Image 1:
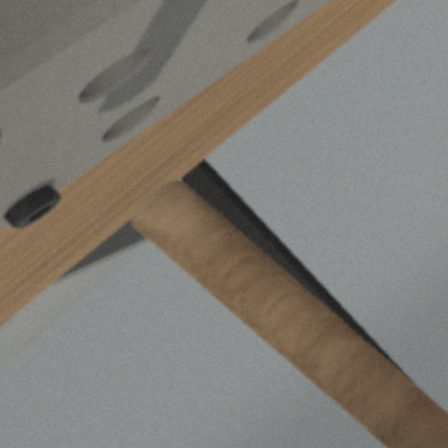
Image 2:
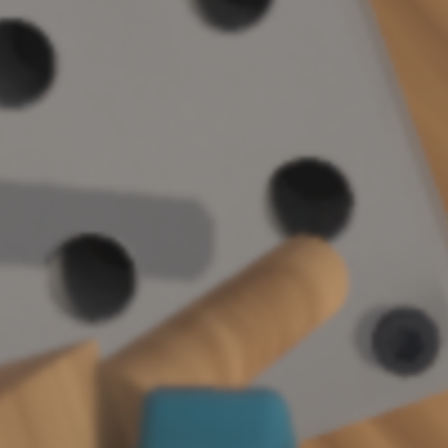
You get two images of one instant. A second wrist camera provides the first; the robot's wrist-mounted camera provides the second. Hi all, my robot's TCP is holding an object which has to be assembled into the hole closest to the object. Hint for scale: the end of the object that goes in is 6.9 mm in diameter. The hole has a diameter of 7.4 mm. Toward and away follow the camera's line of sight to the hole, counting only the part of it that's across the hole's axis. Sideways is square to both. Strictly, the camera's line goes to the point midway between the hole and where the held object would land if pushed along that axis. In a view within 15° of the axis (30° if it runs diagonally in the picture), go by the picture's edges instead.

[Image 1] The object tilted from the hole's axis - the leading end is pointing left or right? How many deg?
left, 5 degrees

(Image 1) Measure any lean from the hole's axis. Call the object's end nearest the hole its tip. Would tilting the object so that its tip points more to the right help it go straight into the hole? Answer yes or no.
yes

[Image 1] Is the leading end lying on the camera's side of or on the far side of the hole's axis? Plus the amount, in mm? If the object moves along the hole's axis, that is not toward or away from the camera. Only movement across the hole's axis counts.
camera's side, 1.6 mm

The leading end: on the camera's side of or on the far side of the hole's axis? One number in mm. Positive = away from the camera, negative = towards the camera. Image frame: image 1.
-1.6

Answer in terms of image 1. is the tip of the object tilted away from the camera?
yes

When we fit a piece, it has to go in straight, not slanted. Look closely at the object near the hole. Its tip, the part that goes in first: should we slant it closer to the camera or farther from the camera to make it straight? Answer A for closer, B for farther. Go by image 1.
A

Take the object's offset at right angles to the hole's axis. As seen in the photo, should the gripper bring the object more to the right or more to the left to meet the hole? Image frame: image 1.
It should bring it more to the right.

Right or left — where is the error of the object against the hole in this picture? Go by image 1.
Left

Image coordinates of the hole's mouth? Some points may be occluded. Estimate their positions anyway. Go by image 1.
(133, 118)

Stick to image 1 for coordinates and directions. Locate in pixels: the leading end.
(158, 204)

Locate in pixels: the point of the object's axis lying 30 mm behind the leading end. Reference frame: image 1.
(368, 386)

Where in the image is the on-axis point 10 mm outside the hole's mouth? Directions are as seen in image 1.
(200, 189)

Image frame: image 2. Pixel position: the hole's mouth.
(307, 201)

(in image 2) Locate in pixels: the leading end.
(305, 279)

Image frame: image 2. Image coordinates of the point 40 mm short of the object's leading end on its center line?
(104, 427)

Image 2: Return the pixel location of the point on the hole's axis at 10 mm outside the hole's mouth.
(301, 225)

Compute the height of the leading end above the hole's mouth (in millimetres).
8.9 mm

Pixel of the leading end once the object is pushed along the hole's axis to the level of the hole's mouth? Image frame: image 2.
(310, 256)

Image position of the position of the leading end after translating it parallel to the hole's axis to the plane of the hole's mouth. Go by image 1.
(97, 140)

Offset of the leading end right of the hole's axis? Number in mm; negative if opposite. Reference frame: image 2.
0.2

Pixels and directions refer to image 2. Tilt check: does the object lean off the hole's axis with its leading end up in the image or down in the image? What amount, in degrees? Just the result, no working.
up, 1 degree

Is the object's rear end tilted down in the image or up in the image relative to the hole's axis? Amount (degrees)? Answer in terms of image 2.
down, 1 degree
